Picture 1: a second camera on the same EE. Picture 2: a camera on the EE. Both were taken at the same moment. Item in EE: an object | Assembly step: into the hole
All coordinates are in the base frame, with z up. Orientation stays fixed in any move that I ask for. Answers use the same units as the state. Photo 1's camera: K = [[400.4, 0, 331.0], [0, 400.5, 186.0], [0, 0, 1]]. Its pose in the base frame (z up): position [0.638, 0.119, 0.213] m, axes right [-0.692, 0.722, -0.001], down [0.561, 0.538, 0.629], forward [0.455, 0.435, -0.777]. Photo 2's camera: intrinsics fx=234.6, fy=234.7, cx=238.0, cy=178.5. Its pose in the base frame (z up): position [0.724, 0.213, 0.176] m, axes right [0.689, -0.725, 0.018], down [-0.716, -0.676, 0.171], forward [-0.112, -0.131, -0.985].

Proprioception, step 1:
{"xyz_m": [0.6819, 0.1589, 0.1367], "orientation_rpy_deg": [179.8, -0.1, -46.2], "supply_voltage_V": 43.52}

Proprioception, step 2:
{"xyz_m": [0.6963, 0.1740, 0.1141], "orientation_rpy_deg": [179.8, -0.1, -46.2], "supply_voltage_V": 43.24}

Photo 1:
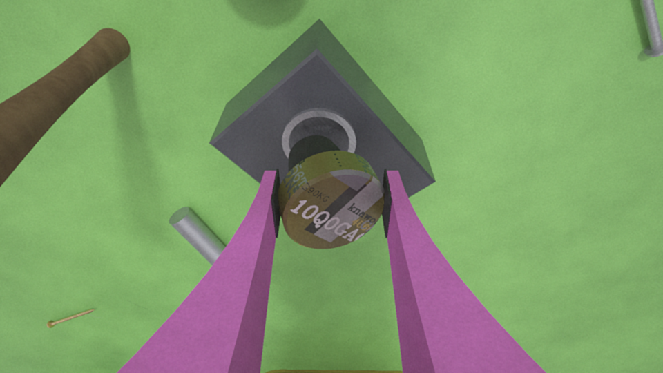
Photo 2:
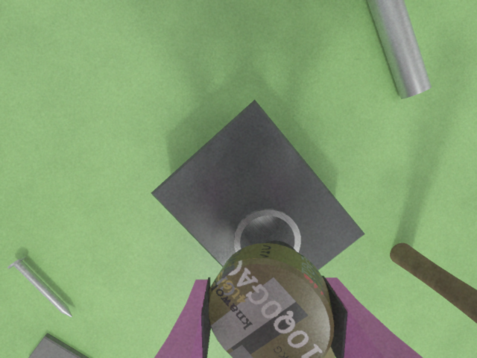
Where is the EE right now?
[0.6963, 0.1740, 0.1141]
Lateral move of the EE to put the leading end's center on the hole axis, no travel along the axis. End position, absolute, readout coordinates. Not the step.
[0.6969, 0.1772, 0.1141]
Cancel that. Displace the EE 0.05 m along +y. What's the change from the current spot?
[0.0000, 0.0500, 0.0000]
